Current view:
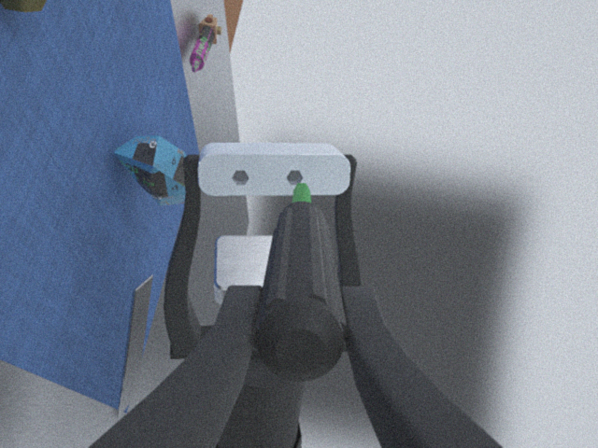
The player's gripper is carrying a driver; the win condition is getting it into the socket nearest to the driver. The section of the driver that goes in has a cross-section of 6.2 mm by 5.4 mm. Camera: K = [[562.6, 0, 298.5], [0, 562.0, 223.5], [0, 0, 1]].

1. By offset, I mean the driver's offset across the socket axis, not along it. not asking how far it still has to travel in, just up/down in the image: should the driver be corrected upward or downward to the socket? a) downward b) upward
b

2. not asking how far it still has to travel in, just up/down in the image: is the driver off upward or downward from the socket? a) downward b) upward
a

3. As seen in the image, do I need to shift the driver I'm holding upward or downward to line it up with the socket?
upward

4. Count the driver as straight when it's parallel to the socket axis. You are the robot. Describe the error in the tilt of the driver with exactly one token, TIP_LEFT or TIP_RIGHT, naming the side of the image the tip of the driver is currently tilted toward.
TIP_RIGHT

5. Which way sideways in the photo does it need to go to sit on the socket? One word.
left

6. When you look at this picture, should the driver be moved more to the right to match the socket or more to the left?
left

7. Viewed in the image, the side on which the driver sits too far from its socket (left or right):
Right

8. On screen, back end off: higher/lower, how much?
Higher, 3.3°

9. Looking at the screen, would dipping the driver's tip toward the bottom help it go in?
No

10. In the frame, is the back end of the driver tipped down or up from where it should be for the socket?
up
